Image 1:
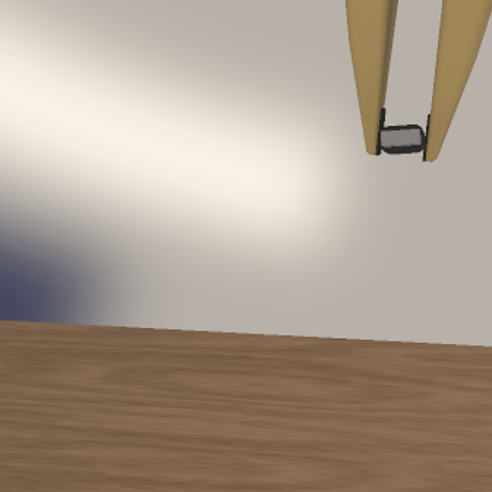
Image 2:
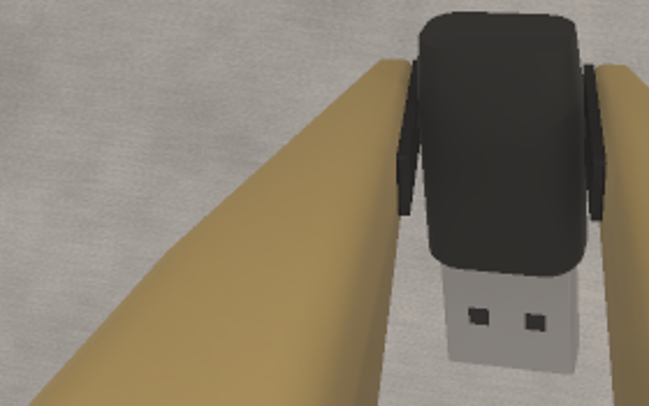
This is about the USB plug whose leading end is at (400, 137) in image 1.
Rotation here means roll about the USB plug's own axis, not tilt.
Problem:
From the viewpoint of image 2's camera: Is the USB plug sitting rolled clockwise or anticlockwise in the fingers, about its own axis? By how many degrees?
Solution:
11 deg clockwise

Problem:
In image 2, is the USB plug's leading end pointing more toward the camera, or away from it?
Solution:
away

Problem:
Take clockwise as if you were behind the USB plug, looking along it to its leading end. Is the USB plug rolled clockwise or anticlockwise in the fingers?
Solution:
clockwise
